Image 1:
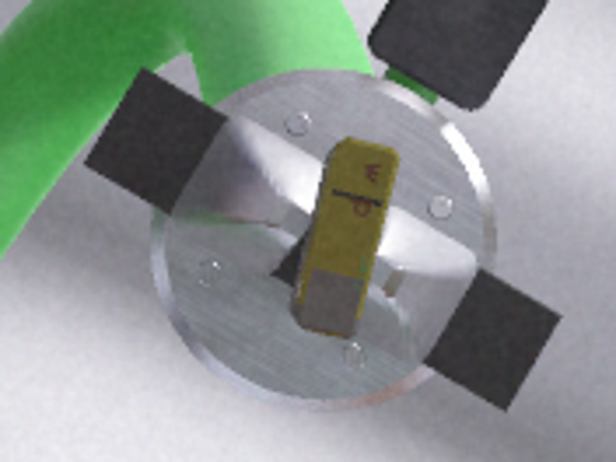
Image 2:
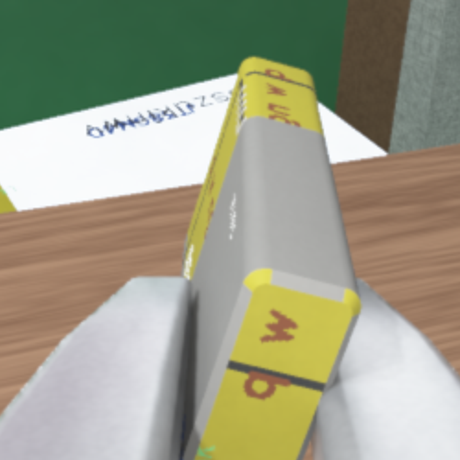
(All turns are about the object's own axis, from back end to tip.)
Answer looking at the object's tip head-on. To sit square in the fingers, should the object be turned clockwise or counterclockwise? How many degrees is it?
17° clockwise

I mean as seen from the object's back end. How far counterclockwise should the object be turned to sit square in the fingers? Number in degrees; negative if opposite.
17
